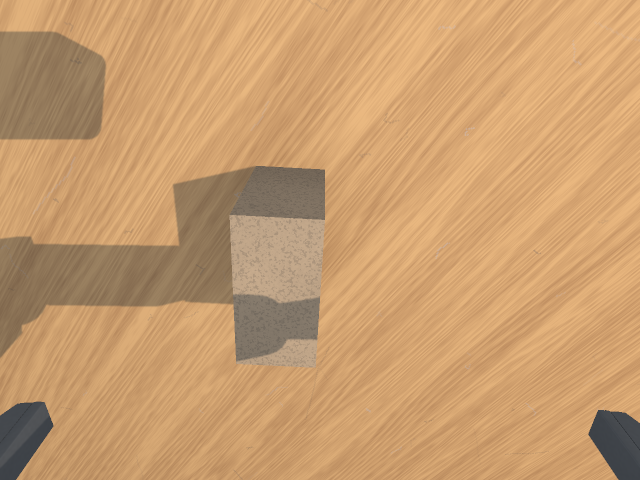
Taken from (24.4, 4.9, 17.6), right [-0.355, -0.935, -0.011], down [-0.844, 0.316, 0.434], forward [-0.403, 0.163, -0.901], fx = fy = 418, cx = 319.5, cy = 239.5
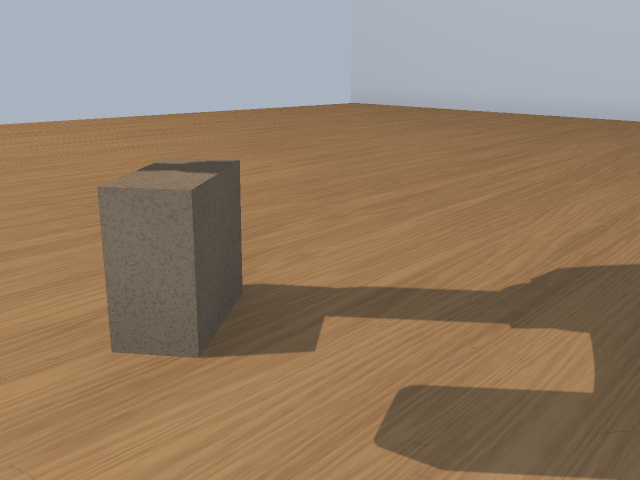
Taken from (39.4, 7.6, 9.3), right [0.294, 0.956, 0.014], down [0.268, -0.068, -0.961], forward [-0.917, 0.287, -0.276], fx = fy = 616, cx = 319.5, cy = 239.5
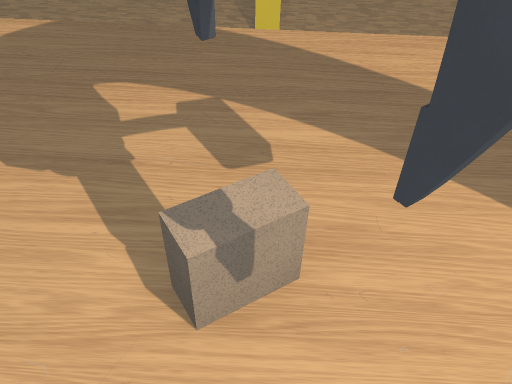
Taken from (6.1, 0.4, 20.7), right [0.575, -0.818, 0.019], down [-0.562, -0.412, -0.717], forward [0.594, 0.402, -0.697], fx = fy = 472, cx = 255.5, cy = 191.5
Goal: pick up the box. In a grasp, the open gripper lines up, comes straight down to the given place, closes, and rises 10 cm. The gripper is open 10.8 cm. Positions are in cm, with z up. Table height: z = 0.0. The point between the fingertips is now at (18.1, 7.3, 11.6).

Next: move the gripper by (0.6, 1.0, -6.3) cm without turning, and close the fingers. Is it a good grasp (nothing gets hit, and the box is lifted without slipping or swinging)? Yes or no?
Yes

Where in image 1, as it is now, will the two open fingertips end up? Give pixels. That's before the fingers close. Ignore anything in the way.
(125, 255) and (448, 259)
